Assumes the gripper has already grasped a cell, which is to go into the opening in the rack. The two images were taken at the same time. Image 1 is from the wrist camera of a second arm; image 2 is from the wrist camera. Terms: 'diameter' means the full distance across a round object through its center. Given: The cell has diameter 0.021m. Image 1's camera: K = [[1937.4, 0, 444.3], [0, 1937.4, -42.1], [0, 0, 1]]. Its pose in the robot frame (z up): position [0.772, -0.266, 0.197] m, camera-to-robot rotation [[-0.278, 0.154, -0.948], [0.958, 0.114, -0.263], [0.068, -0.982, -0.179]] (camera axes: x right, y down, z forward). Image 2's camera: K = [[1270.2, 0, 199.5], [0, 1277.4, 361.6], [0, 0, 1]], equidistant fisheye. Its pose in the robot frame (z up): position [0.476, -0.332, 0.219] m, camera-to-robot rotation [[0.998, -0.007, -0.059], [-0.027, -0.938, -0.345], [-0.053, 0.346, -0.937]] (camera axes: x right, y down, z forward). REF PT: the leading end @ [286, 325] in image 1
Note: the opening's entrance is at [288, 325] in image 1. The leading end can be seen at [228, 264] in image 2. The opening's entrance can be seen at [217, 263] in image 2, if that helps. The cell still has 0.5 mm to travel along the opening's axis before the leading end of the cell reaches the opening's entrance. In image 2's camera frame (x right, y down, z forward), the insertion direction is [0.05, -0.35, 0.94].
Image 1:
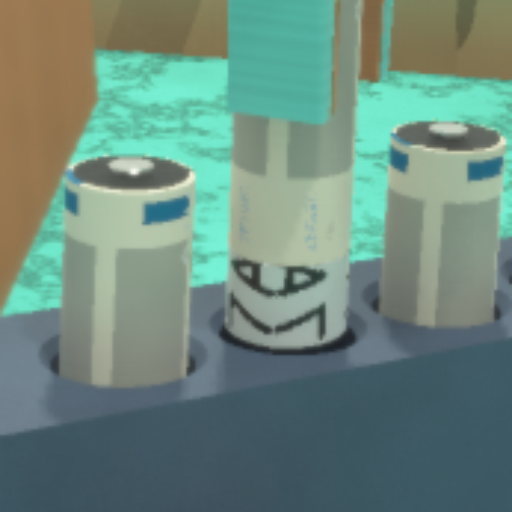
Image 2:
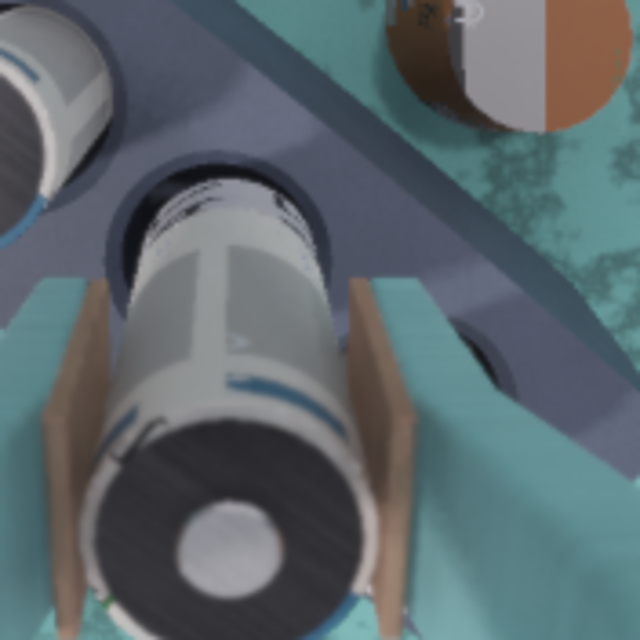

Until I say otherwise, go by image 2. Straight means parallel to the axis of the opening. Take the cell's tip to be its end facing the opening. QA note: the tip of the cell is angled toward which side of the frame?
Left
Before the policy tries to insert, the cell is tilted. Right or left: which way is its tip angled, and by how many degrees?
Left, 2 degrees
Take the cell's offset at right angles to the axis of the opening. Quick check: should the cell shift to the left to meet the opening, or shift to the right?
It should shift to the left.
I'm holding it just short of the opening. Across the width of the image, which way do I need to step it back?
To the left.
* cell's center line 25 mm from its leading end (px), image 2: [229, 331]
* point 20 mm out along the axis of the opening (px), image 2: [210, 315]
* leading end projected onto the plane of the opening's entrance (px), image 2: [229, 263]
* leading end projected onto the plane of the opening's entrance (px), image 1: [285, 327]
